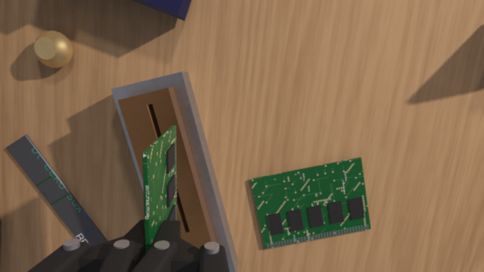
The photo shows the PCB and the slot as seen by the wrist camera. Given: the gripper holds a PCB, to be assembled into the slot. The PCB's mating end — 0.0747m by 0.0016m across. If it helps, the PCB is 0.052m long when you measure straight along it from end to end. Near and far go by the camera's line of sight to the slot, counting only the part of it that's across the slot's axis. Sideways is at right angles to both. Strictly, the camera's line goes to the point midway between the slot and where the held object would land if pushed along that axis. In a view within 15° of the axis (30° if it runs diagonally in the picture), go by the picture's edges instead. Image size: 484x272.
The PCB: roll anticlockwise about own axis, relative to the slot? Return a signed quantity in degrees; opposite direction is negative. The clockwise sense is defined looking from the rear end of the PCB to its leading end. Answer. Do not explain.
-15

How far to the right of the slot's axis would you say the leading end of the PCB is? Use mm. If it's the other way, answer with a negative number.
+10.5

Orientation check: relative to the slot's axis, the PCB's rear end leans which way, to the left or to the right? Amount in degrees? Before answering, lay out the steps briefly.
Leading end at (175, 202)
10 mm back along its center line: (171, 211)
If it were straight, that would be at (171, 211)
The difference has a component of 0.3 px to the right
At about 2.23 px/mm, that's 0.3 / 2.23 = 0.1 mm
Its rear end leans asin(0.1 / 10) = 1° that way, so its leading end points to the left
Answer: right, 1°

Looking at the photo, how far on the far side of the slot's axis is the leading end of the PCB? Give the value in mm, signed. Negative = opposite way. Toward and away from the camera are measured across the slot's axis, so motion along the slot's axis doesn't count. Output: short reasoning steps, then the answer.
Leading end at (175, 202), slot at (169, 171)
Gap along the axis ≈ 25.6 mm
Pushed straight in, it lands at (183, 184)
Its miss has a component of 4.6 px further from the camera
Scale that way ≈ 1.72 px/mm
Offset = 4.6 / 1.72 = 2.7 mm
Answer: +2.7
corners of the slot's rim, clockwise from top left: (147, 106), (152, 105), (189, 230), (185, 231)
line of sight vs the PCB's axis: 24°
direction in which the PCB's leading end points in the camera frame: [-0.03, -0.19, 0.98]
